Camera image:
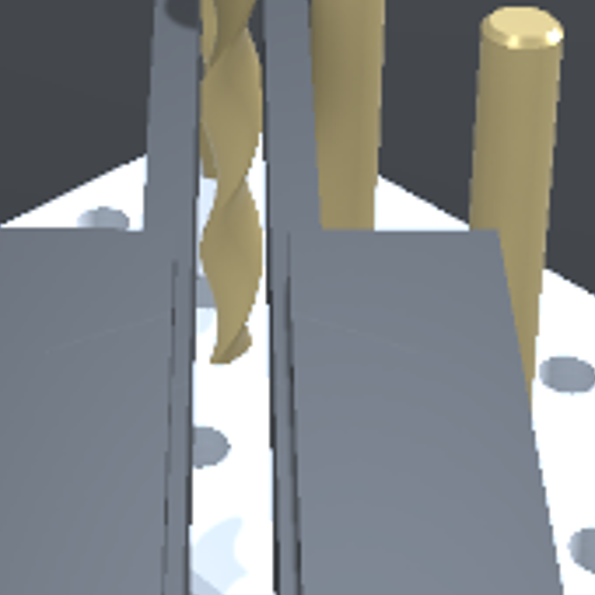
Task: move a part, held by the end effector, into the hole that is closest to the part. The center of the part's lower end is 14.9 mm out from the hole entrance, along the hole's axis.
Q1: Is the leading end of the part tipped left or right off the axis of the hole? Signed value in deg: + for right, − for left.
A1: 0
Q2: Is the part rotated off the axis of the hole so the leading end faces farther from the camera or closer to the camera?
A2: closer
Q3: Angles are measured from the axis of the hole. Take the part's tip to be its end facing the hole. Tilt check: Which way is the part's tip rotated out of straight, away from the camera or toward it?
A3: The tip is rotated 5° toward the camera.
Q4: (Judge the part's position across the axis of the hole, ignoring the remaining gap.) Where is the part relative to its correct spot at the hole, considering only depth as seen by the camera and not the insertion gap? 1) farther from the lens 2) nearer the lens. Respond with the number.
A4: 2
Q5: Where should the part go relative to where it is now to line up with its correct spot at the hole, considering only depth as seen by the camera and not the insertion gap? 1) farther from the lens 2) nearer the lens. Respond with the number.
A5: 1
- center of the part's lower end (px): (231, 350)
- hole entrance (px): (198, 446)
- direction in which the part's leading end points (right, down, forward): [0.00, 0.95, 0.31]
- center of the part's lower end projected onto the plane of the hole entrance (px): (230, 477)
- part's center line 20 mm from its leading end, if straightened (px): (233, 166)
